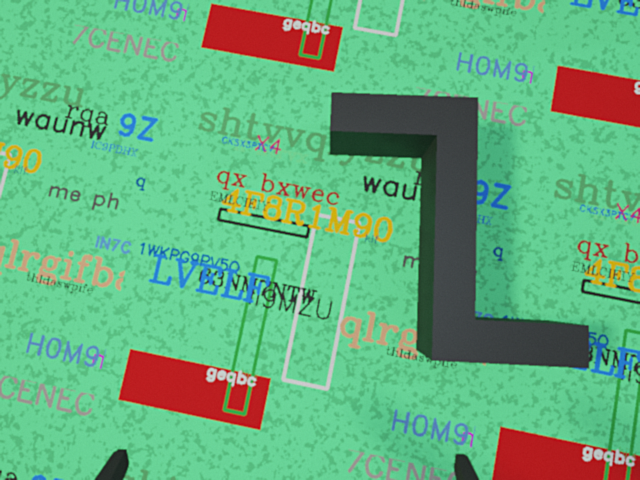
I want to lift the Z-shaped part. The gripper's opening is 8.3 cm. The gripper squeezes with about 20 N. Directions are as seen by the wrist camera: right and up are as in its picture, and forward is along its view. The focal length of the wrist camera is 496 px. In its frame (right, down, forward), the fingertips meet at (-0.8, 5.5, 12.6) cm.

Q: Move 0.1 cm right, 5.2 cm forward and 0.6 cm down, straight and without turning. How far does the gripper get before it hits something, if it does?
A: All the way

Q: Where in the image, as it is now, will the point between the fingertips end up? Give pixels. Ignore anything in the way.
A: (302, 409)

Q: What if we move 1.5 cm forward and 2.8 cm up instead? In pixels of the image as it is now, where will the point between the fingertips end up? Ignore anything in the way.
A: (293, 335)
